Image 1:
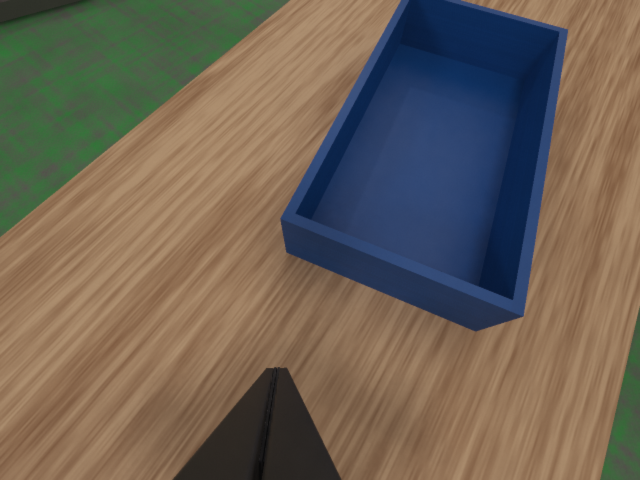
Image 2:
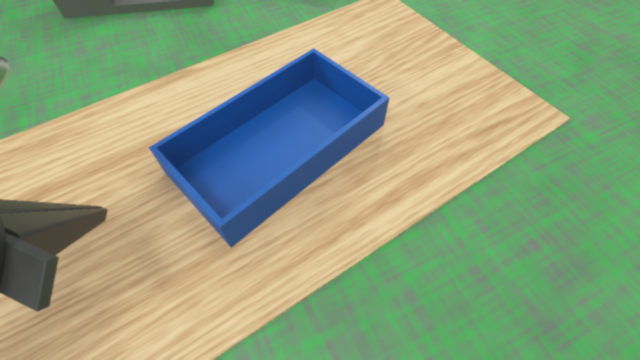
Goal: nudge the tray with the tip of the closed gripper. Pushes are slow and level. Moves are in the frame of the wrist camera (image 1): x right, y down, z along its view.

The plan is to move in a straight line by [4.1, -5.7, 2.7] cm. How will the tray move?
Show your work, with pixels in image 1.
The push goes from [277, 376] to [391, 203].
In image 1, it goes mostly up.
The center of mass is at [433, 140]. Projected to the push's height, it's at [444, 119].
The push's line passes through the center of mass.
Pushing up, through the center of mass, slides it with almost no turn.
Answer: It slides along with almost no turn.
